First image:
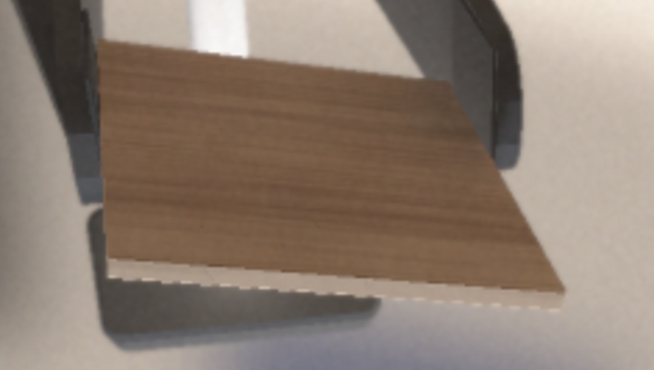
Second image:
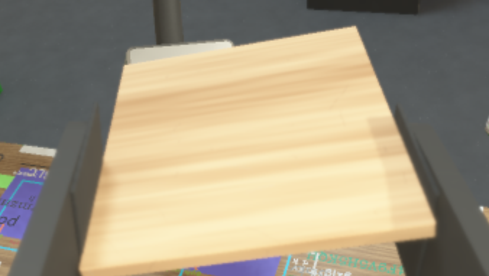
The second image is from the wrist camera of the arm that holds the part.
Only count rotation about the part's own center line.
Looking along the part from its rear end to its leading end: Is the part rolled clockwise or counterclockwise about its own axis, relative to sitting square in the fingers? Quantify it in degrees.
10.6° counterclockwise
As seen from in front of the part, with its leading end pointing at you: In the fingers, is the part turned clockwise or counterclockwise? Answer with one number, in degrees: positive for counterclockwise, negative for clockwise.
-10.6
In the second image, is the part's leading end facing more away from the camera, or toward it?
away
